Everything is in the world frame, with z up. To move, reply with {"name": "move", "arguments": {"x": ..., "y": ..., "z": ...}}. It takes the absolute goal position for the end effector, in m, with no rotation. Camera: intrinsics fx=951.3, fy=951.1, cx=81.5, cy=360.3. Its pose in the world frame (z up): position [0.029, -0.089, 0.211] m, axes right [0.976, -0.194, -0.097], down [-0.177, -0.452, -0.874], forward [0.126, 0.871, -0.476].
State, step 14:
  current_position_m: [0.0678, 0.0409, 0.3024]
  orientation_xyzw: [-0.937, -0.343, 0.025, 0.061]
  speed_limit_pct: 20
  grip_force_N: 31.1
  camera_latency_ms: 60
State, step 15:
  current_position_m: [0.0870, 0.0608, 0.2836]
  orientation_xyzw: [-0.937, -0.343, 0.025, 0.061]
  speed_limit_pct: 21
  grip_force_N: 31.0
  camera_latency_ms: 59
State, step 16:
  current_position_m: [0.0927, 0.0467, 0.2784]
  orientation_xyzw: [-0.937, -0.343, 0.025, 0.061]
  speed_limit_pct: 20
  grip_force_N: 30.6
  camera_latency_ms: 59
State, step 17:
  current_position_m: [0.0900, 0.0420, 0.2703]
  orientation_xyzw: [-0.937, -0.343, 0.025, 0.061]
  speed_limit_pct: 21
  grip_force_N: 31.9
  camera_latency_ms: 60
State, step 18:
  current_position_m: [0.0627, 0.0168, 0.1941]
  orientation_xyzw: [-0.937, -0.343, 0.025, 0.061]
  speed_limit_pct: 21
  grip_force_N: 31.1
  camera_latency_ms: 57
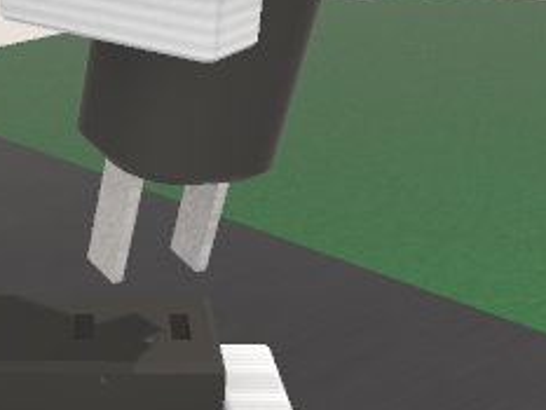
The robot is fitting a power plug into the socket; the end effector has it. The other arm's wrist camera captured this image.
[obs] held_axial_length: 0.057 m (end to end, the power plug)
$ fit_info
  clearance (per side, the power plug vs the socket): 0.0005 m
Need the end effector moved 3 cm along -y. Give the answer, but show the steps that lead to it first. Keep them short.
Now at [0.0627, 0.0168, 0.1941]
Move by [0.0000, -0.0300, 0.0000]
x: 0.0627 + 0.0000 = 0.0627
y: 0.0168 - 0.0300 = -0.0132
z: 0.1941 + 0.0000 = 0.1941
Final answer: {"name": "move", "arguments": {"x": 0.0627, "y": -0.0132, "z": 0.1941}}

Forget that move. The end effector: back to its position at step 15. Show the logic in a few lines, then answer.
Now at [0.0627, 0.0168, 0.1941]
Move by [0.0243, 0.0440, 0.0895]
x: 0.0627 + 0.0243 = 0.0870
y: 0.0168 + 0.0440 = 0.0608
z: 0.1941 + 0.0895 = 0.2836
Final answer: {"name": "move", "arguments": {"x": 0.0870, "y": 0.0608, "z": 0.2836}}

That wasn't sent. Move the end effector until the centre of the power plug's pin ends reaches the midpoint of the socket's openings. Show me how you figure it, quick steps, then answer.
Now at [0.0627, 0.0168, 0.1941]
Move by [-0.0024, 0.0005, -0.0084]
x: 0.0627 - 0.0024 = 0.0603
y: 0.0168 + 0.0005 = 0.0173
z: 0.1941 - 0.0084 = 0.1857
Final answer: {"name": "move", "arguments": {"x": 0.0603, "y": 0.0173, "z": 0.1857}}
